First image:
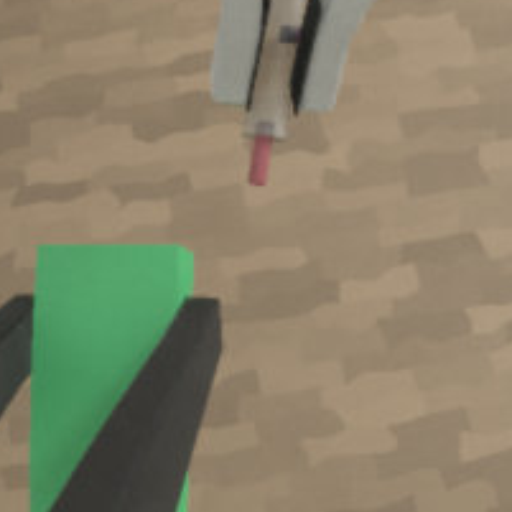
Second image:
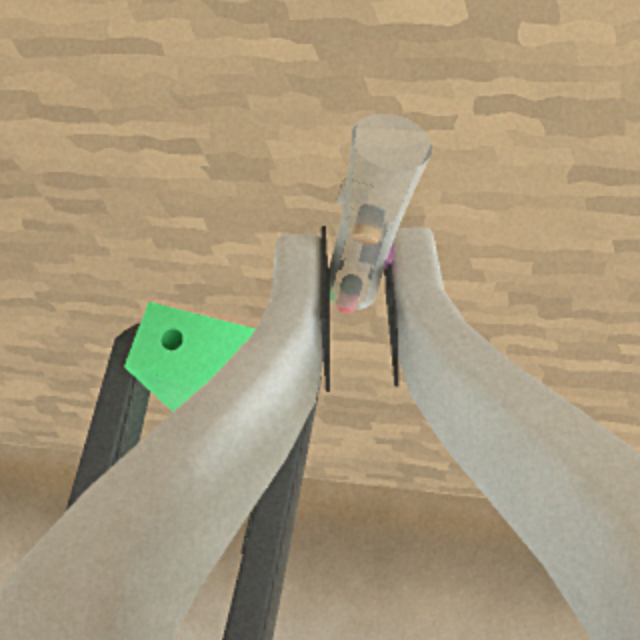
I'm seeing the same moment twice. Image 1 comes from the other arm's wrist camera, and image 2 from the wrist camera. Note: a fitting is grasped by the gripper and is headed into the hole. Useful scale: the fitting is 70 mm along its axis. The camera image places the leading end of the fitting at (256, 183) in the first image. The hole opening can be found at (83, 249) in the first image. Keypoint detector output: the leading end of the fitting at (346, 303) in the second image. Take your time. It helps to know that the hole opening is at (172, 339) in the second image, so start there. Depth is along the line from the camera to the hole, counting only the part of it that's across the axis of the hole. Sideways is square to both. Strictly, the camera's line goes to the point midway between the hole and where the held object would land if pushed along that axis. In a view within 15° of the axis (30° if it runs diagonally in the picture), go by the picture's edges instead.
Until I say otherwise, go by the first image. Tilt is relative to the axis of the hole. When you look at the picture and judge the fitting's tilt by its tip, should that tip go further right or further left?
The tip should go further right.

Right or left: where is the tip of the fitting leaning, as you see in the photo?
left

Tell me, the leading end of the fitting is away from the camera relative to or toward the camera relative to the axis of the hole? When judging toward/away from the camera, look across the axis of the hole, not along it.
Away

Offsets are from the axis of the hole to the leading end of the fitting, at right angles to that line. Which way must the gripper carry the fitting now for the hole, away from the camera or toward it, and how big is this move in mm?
Toward the camera, 2.9 mm.
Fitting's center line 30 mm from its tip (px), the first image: (279, 38)
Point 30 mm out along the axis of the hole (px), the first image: (95, 94)
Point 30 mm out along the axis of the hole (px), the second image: (136, 293)
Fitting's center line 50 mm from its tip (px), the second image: (374, 204)
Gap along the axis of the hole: 14.6 mm
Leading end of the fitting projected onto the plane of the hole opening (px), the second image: (348, 325)
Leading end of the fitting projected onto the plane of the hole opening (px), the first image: (253, 258)

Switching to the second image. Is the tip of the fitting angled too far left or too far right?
Too far left

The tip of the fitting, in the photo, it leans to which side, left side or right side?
left
